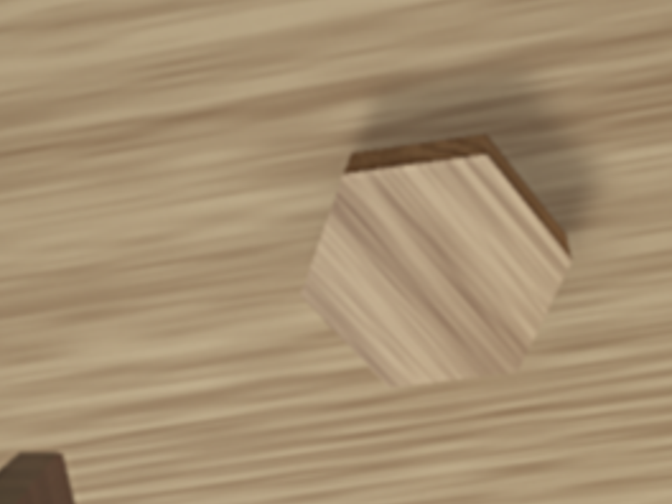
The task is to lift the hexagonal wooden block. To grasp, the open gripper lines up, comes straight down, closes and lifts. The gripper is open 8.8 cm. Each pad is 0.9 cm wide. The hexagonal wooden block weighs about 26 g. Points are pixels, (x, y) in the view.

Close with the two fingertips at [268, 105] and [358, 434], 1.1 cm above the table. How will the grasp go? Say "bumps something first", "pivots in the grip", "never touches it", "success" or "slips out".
slips out
